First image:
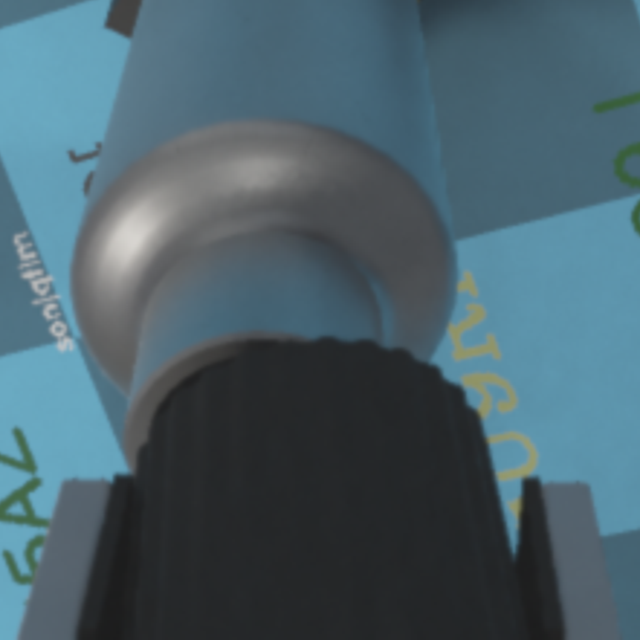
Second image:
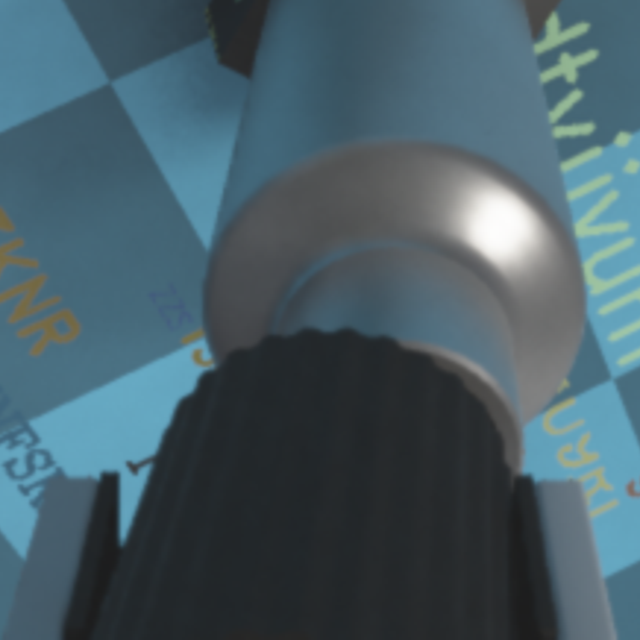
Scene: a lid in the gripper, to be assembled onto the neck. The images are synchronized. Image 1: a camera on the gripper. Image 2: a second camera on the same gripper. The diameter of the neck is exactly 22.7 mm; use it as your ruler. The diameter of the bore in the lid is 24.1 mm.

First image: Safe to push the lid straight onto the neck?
No. Swing the lid's back end 3 degrees left and 3 degrees closer to the camera, pivoting on its leading end. Move the lid 5 mm left. Then push it straight on.
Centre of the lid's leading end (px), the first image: (313,475)
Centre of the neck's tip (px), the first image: (257,443)
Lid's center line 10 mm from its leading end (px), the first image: (321,581)
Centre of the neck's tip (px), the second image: (392,457)
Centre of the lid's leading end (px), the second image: (333,487)
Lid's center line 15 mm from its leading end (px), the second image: (311,628)
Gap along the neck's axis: 4 mm
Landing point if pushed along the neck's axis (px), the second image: (335,455)
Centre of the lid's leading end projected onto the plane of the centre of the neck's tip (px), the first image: (313,442)

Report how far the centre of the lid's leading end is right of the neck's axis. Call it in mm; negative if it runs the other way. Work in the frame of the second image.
-5

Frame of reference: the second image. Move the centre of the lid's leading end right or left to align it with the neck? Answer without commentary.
Right
